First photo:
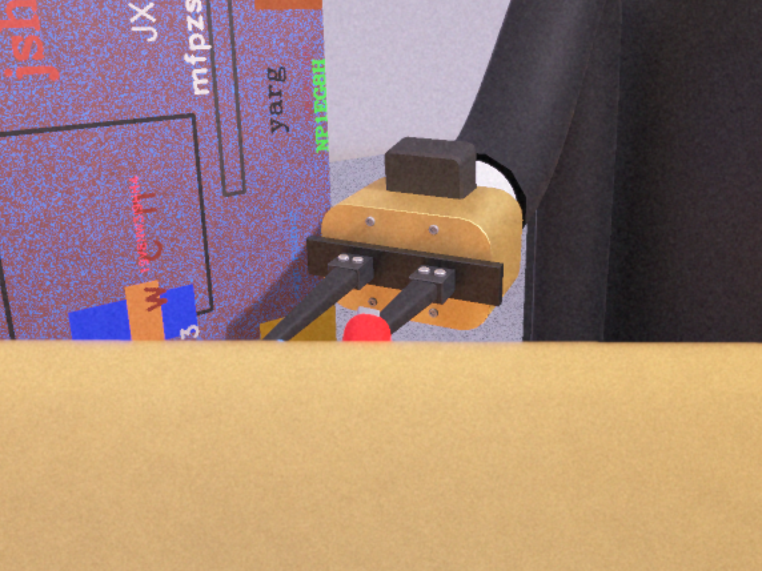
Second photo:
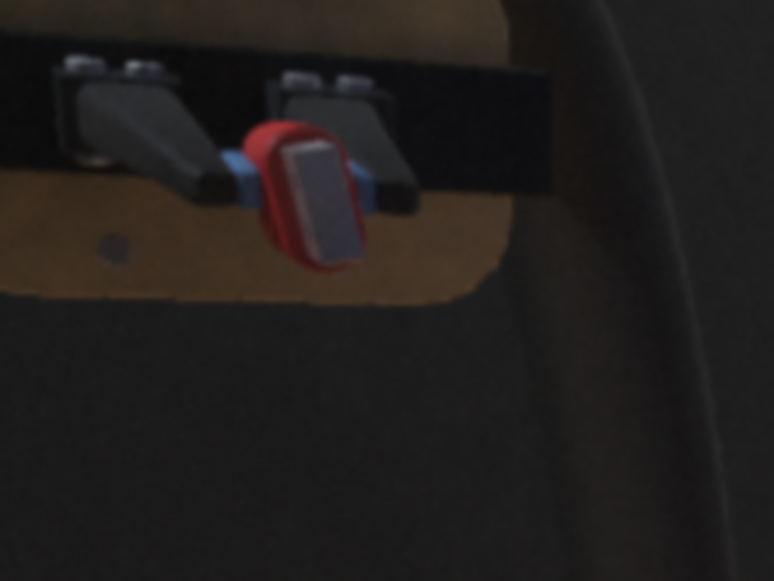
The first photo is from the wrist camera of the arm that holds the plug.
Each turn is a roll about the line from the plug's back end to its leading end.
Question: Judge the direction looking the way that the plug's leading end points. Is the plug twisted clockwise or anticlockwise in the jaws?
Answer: clockwise
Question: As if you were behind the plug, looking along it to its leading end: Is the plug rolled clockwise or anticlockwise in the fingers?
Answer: clockwise
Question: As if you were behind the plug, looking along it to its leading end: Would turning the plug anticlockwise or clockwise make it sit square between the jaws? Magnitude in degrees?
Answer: 12° anticlockwise
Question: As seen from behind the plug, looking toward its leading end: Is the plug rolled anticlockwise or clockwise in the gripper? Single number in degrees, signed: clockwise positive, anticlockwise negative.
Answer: 12
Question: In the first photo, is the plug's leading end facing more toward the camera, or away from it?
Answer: away
